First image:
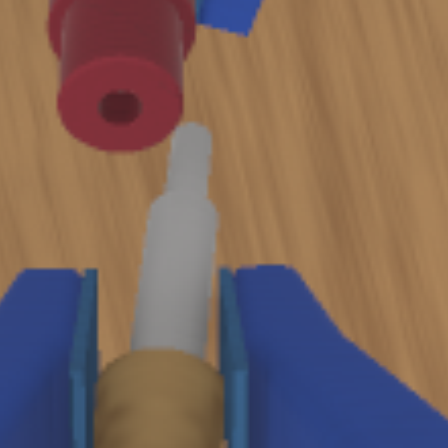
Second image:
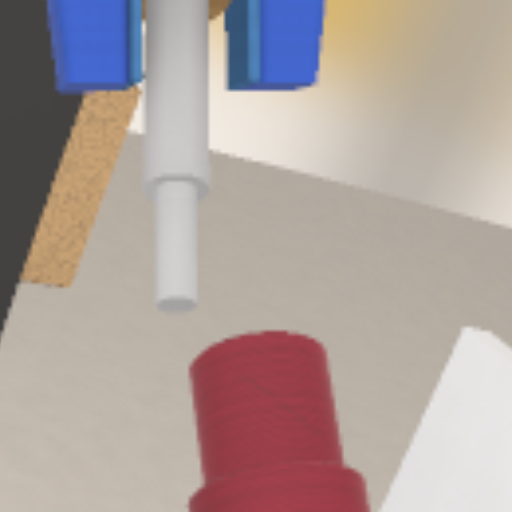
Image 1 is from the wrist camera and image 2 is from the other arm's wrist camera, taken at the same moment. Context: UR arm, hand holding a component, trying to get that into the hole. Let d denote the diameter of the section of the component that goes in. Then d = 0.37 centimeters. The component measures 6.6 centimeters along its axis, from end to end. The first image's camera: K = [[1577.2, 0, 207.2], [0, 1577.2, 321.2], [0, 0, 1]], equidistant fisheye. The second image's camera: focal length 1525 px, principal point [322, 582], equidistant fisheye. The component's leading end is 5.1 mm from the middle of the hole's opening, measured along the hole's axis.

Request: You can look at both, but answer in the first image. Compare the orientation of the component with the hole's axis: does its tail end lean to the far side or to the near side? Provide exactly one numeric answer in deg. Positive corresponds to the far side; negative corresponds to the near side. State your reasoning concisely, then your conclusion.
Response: If it were straight, the component would be seen about 41° from end-on
It's seen about 37° from end-on
Its tail end leans 41 - 37 = 4° to the near side, so its tip points to the far side
Answer: -4
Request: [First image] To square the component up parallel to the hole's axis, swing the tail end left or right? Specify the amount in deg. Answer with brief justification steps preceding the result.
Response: Tip at [192, 138]
30 mm back along its center line: [165, 371]
If it were straight, that would be at [201, 387]
The difference has a component of 35.8 px left
At about 12.75 px/mm, that's 35.8 / 12.75 = 2.8 mm
Its tail end leans asin(2.8 / 30) = 5° that way, so its tip points right
Answer: 5° right
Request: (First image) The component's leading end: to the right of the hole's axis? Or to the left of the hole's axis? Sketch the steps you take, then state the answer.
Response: Tip at [192, 138], hole at [120, 108]
Gap along the axis ≈ 5.1 mm
Pushed straight in, it lands at [191, 102]
Its miss has a component of 70.5 px right
Scale that way ≈ 10.57 px/mm
Offset = 70.5 / 10.57 = 6.7 mm
Answer: Right
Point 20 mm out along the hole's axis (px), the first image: [118, 257]
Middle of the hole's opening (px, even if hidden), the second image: [257, 359]
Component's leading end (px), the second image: [176, 305]
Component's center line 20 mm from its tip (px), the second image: [176, 108]
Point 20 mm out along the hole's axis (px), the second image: [230, 163]
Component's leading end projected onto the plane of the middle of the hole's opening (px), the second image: [183, 359]
